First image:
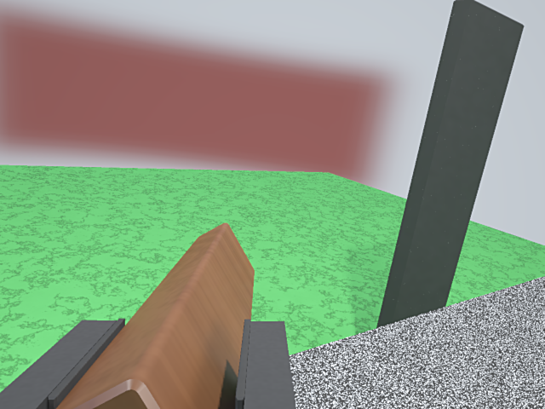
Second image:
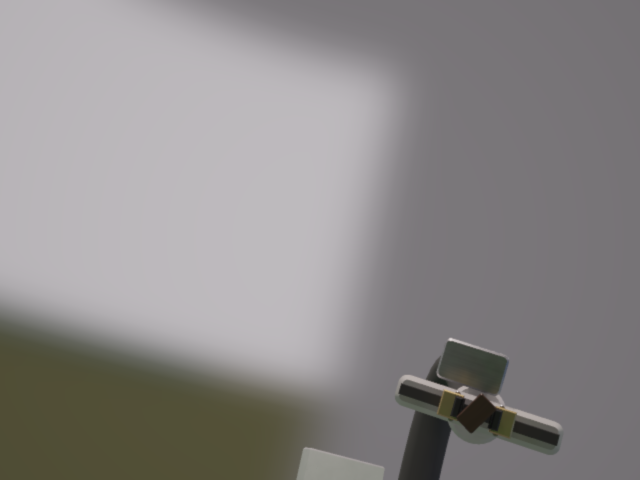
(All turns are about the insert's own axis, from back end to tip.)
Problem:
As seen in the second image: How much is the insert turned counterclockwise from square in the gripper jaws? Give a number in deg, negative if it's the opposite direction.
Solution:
-29
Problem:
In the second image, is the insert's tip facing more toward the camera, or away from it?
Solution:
toward
